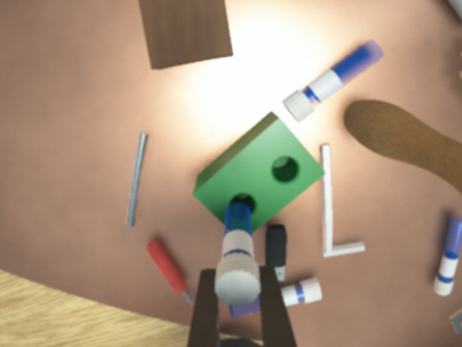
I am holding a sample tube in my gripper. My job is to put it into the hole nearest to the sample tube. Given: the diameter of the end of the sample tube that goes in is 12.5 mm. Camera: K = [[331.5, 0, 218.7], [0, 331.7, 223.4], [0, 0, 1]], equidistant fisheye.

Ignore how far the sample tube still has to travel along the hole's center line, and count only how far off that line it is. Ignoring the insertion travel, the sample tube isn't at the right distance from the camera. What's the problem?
It's too far from the camera.
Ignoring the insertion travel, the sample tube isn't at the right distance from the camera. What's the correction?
Bring it closer to the camera.
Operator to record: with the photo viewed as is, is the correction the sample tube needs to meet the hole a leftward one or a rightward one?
Rightward
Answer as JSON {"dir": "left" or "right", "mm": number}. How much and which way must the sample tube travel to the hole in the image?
{"dir": "right", "mm": 2.8}
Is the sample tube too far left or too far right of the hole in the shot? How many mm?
Left, 2.8 mm
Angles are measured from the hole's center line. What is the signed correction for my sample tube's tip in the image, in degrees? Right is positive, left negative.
-2°
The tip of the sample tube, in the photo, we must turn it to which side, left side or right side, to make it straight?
left
